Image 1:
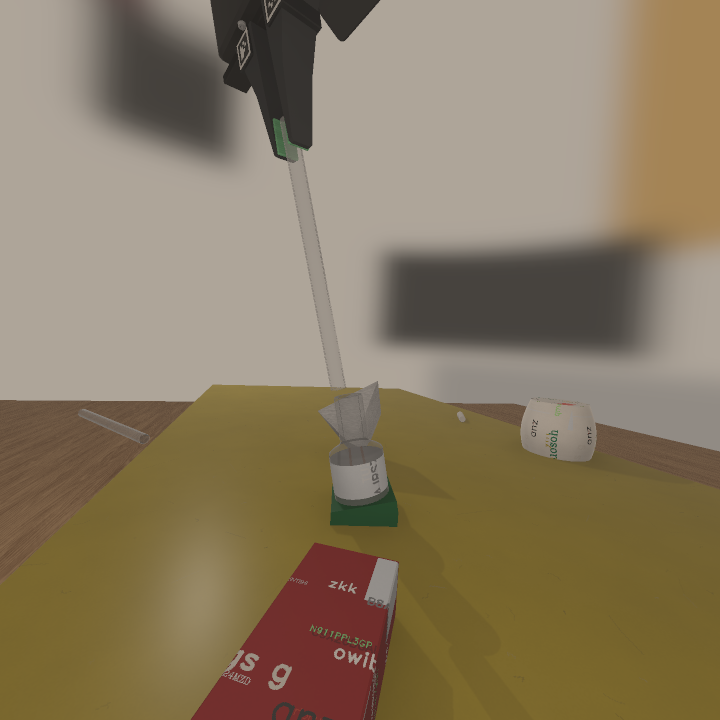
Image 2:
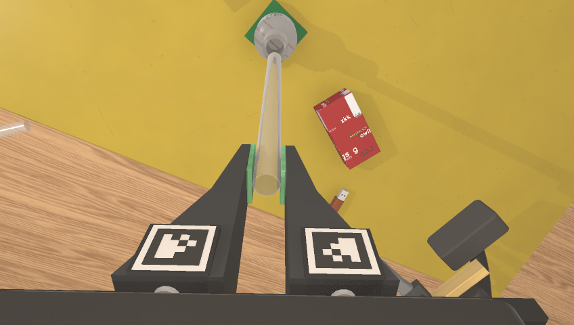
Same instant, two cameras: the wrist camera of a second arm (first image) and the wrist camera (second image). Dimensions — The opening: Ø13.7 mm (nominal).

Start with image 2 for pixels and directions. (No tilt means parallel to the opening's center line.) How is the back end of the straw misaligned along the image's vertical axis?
Tilted down

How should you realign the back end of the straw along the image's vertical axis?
Tilt it up

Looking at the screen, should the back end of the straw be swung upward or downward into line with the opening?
upward

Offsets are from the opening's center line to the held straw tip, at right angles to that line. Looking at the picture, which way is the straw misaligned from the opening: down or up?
Down

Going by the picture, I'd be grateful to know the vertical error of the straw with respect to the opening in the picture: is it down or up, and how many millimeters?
Down, 7.1 mm
